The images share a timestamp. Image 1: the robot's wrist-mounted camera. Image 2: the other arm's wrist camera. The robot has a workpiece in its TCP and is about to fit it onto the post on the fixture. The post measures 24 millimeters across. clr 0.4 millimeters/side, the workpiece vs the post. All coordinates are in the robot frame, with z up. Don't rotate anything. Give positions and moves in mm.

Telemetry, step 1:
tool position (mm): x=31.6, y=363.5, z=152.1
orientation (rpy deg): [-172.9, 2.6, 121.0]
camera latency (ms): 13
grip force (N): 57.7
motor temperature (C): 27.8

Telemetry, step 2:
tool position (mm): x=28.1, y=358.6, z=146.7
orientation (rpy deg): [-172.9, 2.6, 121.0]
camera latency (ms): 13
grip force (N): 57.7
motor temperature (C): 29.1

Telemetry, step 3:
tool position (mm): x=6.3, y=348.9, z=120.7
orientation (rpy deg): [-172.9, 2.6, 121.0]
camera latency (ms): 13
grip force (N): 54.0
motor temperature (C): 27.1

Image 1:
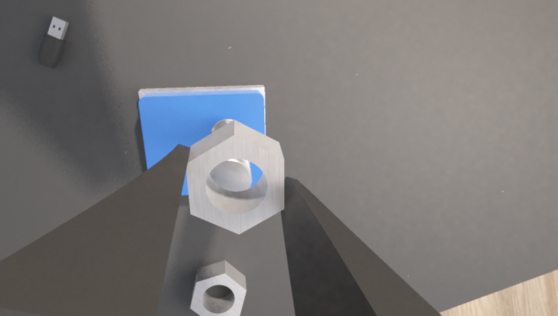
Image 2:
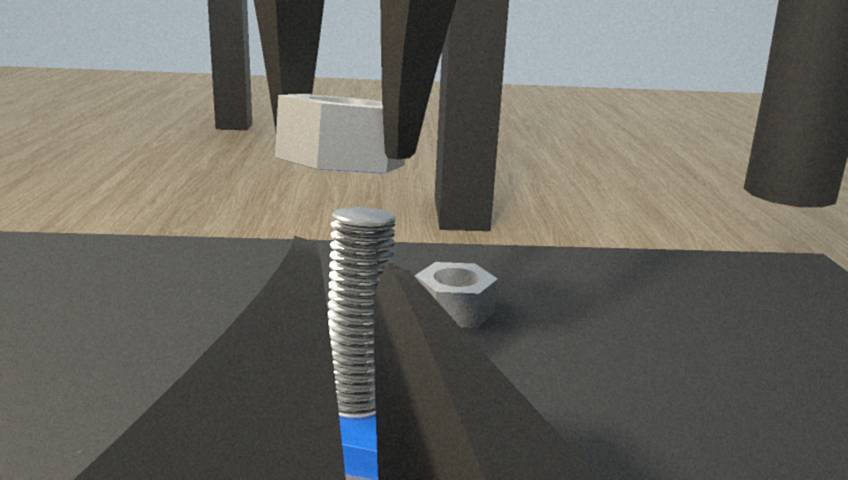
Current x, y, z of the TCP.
x=6.3, y=348.9, z=120.7
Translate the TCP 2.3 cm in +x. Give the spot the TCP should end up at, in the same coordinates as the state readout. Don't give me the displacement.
x=29.3, y=348.9, z=120.7
